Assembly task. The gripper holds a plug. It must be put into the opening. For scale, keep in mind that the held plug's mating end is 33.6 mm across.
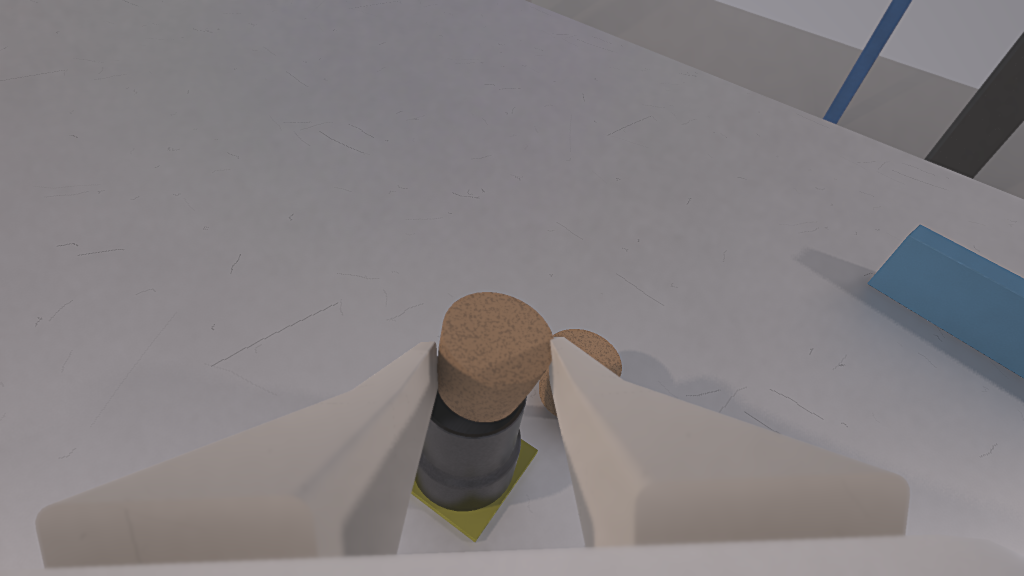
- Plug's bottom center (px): (479, 382)
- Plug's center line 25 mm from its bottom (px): (498, 337)
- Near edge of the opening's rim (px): (466, 433)
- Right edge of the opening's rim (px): (522, 395)
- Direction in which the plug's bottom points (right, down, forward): [-0.27, 0.68, 0.69]
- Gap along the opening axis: 2 mm
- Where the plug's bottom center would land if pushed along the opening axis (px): (479, 386)
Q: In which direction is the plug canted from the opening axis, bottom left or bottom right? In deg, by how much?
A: Left, 8.6°
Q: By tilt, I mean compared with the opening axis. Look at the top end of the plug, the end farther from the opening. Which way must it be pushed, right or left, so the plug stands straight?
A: Left
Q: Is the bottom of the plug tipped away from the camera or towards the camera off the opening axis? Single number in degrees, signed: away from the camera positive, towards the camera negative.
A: -0.7
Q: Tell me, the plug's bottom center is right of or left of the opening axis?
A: Right
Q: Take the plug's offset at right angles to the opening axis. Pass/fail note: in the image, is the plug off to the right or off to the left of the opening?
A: Off to the right
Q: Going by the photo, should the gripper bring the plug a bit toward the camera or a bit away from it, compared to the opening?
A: A bit toward the camera, 1 mm.
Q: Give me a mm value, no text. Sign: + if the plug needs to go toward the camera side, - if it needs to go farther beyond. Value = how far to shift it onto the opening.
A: 1
